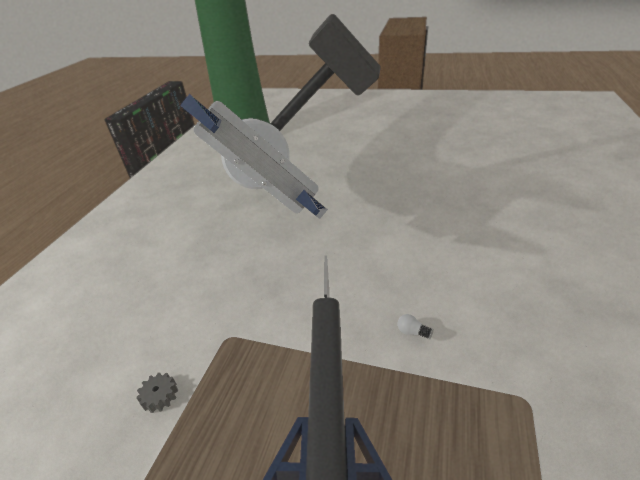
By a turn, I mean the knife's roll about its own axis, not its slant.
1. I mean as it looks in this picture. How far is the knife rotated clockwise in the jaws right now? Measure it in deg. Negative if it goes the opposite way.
-4
